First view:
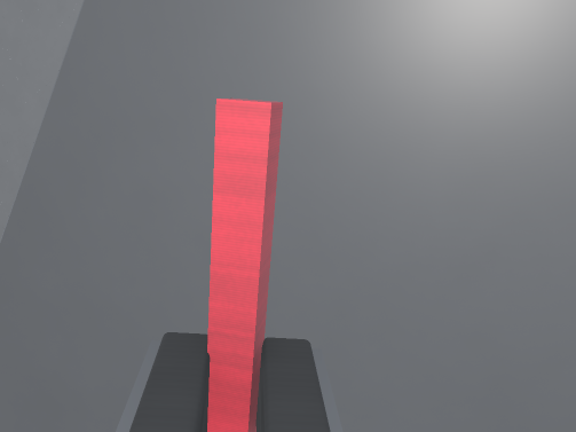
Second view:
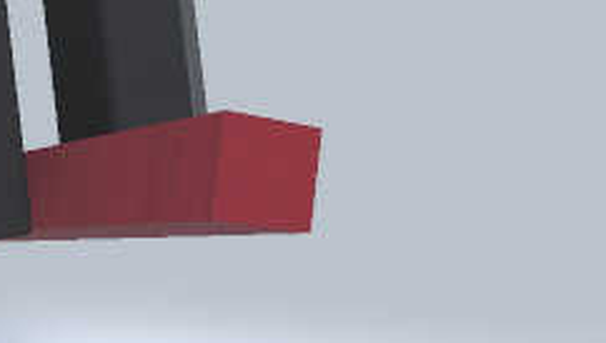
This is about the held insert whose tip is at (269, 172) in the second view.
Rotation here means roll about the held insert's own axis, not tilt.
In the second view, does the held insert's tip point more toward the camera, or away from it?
Toward
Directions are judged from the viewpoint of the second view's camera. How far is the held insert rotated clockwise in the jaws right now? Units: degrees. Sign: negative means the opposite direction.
15
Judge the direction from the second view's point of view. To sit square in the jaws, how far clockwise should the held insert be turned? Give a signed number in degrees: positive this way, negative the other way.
-15
